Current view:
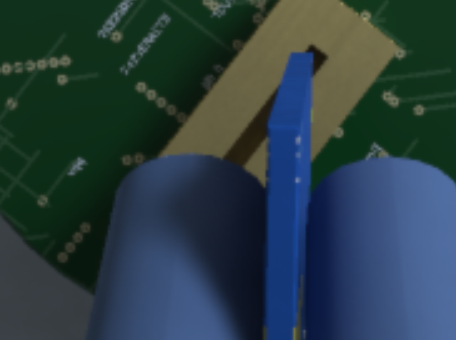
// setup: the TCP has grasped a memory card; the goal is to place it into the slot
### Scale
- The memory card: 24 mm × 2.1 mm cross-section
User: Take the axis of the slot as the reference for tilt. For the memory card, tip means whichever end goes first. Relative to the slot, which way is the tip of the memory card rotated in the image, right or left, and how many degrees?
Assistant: Right, 3 degrees

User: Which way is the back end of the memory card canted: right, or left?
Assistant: It's canted left.

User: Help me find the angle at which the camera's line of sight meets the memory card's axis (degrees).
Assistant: 16

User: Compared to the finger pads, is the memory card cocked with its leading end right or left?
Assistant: Right

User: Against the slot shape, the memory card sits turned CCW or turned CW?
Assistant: CCW

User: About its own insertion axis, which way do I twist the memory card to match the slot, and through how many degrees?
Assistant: Clockwise, through 36 degrees.

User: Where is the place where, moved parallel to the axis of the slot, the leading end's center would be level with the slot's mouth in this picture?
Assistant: (298,134)

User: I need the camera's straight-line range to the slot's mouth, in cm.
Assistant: 11.3 cm

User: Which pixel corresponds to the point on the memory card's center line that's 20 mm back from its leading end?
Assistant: (289,244)

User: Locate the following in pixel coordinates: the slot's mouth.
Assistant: (257,131)

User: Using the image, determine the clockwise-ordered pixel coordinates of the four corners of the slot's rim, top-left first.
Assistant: (311,43), (328,56), (203,219), (185,205)

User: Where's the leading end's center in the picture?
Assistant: (299,172)

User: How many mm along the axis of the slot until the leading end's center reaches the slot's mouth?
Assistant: Hard to tell when looking along the axis: roughly 17 to 30 mm. A side view would help.

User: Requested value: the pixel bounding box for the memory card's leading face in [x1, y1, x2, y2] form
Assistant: [286, 51, 312, 292]

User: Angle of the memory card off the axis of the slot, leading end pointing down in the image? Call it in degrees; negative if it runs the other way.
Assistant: -2

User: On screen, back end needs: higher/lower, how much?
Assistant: Higher, 2°

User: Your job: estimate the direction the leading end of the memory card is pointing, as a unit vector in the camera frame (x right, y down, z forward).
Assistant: [0.03, -0.07, 1.00]
